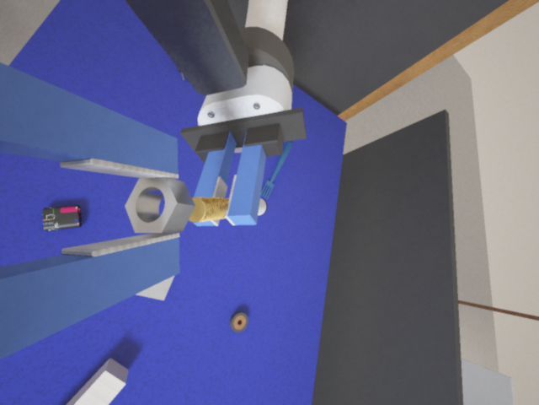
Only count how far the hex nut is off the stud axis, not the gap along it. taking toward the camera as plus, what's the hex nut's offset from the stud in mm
-0.8 mm

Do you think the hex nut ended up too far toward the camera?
No

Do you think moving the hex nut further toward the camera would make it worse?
No

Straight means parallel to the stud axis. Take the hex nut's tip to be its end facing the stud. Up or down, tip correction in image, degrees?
Up 7°

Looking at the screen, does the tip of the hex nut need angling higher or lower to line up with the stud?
Higher

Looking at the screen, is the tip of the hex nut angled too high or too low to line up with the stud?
Too low

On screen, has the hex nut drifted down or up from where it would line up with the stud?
Up
